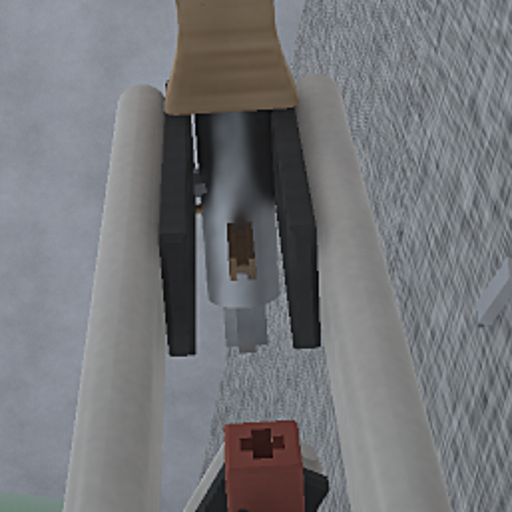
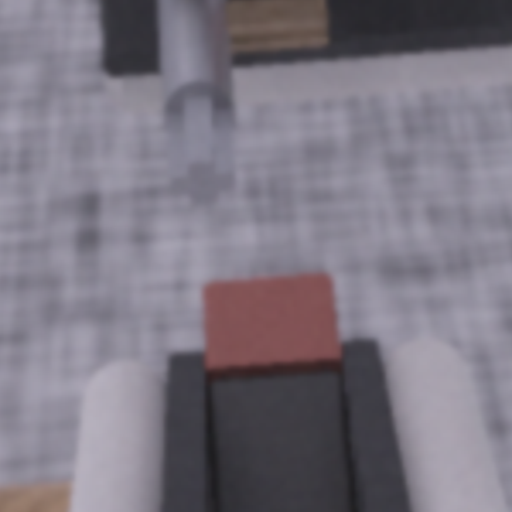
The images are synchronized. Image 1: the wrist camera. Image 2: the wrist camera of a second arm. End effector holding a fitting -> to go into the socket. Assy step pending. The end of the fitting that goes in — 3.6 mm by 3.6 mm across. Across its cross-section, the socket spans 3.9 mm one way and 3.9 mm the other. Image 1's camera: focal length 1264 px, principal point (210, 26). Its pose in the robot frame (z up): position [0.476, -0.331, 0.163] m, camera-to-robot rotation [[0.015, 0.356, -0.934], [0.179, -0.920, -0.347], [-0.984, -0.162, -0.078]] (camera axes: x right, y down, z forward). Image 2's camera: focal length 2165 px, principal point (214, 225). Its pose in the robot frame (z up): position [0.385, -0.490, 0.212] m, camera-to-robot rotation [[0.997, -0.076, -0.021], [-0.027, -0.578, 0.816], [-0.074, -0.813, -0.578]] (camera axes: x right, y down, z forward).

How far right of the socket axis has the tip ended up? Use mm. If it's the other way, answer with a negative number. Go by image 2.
-3.1
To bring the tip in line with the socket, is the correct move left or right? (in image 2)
Right
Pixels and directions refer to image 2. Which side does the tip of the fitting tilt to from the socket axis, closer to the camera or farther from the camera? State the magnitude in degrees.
0°
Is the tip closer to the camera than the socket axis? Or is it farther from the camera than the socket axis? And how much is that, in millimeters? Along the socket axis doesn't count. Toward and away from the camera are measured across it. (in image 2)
Closer, 0.7 mm
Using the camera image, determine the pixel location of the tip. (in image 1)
(246, 341)
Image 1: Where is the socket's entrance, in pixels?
(262, 443)
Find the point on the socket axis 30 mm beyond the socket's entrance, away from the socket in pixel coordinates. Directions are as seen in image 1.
(243, 133)
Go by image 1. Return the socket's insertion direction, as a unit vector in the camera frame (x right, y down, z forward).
[0.06, 0.93, 0.36]
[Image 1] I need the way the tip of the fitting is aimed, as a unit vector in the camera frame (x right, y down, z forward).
[0.06, 0.93, 0.36]
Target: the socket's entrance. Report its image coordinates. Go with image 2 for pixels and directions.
(269, 312)
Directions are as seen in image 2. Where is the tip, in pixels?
(202, 183)
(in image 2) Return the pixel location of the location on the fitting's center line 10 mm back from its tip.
(195, 52)
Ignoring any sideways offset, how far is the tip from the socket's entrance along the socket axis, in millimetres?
8.5 mm
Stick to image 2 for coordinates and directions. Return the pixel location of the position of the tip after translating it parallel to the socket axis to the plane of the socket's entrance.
(209, 307)
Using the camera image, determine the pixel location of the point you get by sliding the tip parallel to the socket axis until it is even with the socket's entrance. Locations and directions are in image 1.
(251, 421)
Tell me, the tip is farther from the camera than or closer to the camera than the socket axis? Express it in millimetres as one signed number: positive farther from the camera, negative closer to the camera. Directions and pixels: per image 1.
+3.0
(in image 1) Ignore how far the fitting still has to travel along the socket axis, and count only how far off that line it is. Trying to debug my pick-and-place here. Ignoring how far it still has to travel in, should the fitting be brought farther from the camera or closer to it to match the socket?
Closer
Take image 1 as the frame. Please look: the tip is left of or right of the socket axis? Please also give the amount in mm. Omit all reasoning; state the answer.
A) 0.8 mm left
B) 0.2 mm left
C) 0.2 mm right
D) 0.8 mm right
A
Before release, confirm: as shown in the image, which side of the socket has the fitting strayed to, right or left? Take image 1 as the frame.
Left
